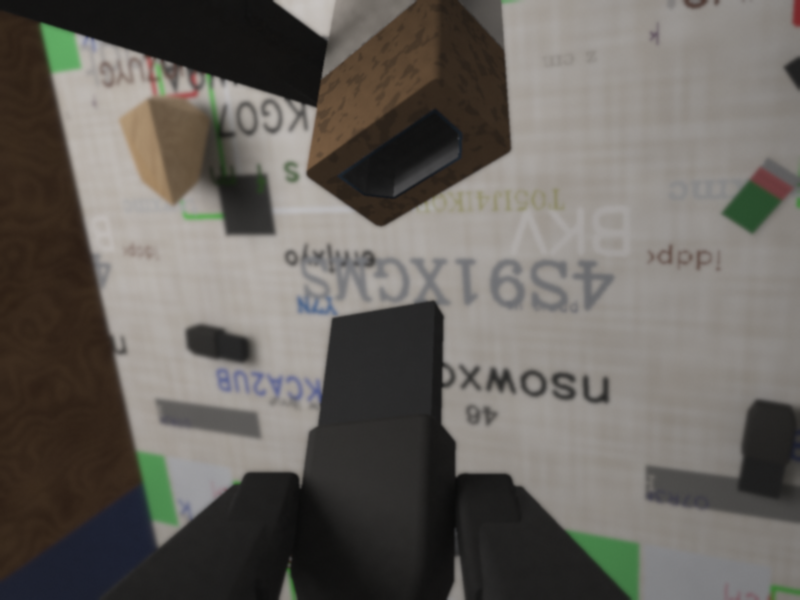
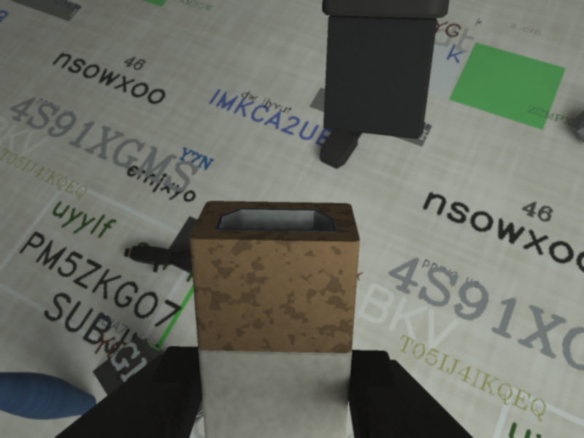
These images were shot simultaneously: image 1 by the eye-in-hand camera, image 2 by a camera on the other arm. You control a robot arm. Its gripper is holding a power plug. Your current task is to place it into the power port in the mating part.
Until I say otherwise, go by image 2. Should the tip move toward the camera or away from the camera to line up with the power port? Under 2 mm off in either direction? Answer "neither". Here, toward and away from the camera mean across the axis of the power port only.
Toward
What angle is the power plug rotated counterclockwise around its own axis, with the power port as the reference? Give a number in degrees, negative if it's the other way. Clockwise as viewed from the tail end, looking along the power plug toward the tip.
-22
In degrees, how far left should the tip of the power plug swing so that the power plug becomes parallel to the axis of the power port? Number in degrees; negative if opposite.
-1
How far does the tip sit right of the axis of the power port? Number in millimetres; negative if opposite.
15.1
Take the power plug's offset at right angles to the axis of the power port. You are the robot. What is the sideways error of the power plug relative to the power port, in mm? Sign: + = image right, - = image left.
+15.1 mm
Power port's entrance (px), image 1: (405, 162)
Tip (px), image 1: (391, 320)
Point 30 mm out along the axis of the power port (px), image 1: (394, 365)
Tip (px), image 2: (374, 129)
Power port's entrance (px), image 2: (276, 219)
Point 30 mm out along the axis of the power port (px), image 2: (276, 4)
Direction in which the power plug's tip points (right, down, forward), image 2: [-0.02, 0.92, 0.40]
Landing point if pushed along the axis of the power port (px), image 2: (369, 188)
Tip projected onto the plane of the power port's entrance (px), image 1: (394, 262)
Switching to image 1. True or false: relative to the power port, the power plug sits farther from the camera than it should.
True
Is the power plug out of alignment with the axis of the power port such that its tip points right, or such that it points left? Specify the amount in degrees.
Right, 1°
